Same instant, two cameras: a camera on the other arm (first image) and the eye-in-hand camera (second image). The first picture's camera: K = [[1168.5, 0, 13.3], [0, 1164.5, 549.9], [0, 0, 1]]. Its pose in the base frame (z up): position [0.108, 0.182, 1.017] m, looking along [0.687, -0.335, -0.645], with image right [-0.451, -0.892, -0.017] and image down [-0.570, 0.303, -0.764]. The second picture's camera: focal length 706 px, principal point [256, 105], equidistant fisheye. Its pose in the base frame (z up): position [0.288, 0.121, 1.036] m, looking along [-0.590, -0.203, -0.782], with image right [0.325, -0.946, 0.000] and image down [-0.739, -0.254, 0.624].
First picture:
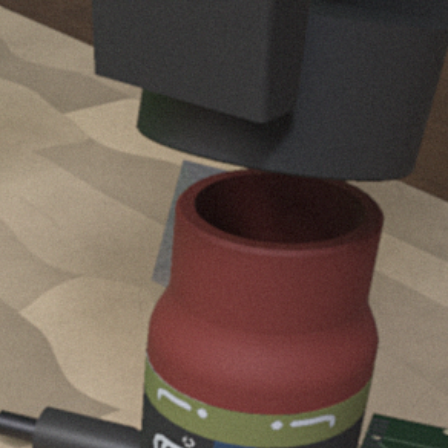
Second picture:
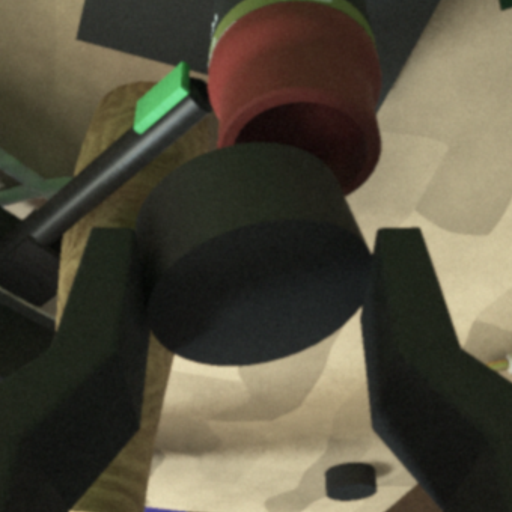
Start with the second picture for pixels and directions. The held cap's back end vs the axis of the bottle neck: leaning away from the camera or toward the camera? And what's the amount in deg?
1 degree toward
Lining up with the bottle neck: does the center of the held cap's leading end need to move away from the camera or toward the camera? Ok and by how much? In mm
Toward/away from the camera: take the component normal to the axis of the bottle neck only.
3.5 mm toward
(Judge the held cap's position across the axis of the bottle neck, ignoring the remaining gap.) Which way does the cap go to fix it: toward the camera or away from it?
Toward the camera, 3.5 mm.
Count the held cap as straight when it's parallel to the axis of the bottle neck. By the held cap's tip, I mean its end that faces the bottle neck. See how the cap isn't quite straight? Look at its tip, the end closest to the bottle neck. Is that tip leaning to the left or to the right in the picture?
Left
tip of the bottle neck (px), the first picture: [278, 206]
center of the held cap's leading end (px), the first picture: [272, 148]
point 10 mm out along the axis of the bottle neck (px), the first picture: [289, 127]
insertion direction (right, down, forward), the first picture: [0.02, 0.76, 0.64]
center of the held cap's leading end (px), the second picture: [240, 223]
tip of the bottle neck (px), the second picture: [300, 155]
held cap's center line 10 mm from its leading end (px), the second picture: [255, 273]
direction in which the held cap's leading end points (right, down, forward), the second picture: [-0.23, -0.58, 0.78]
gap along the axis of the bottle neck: 11.1 mm
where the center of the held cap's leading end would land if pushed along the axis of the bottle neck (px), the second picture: [241, 172]
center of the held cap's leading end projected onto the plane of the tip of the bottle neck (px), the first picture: [260, 239]
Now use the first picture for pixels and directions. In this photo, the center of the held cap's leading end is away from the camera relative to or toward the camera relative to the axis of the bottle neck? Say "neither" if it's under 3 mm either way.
toward
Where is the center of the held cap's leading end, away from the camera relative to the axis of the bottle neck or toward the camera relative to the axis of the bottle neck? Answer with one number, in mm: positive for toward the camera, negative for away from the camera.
9.9
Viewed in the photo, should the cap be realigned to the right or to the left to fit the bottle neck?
Right
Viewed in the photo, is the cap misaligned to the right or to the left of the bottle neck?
Left
